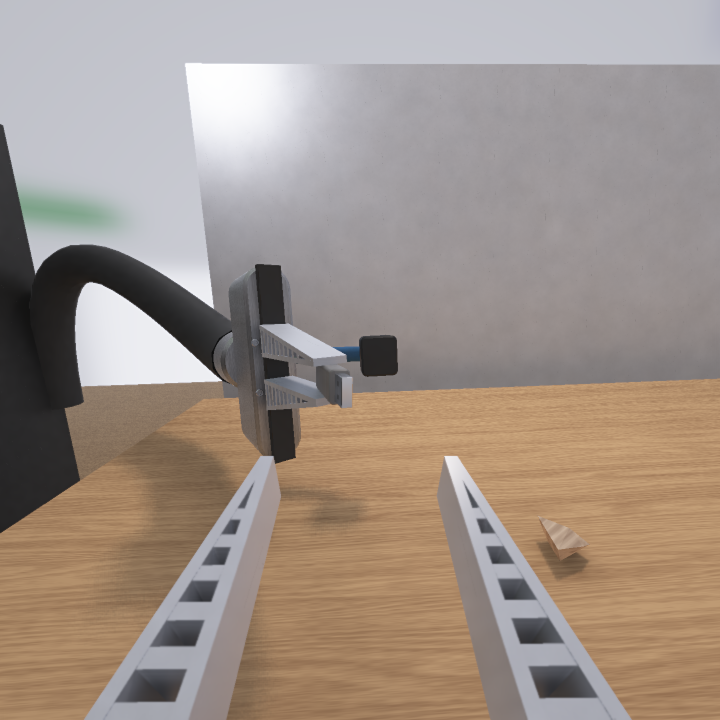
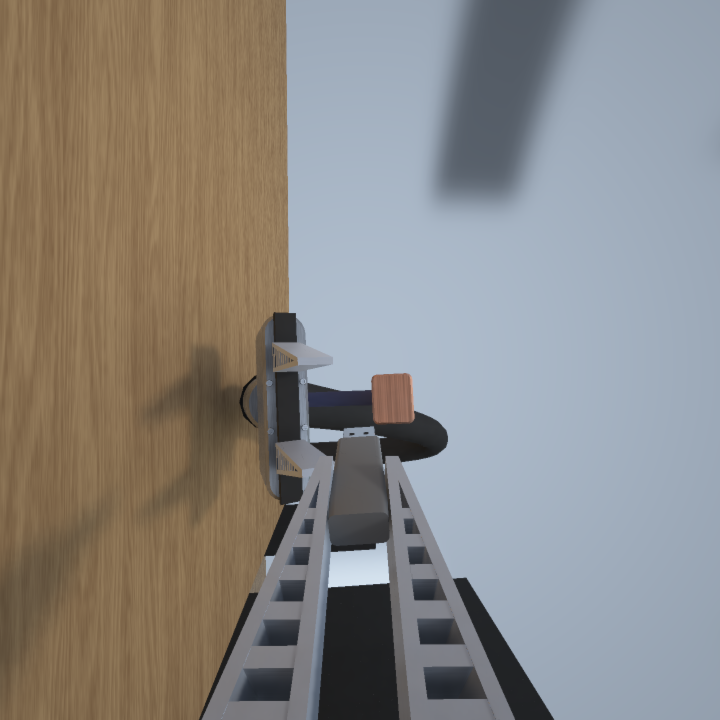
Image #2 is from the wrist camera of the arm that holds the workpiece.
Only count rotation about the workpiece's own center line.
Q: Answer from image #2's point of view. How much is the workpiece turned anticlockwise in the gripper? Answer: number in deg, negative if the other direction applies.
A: 4

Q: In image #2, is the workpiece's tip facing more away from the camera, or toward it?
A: Away

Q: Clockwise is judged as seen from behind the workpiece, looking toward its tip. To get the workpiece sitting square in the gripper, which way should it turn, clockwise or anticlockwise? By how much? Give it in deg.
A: Clockwise, 4°

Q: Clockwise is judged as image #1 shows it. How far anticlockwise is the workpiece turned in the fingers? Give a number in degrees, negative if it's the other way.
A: -4
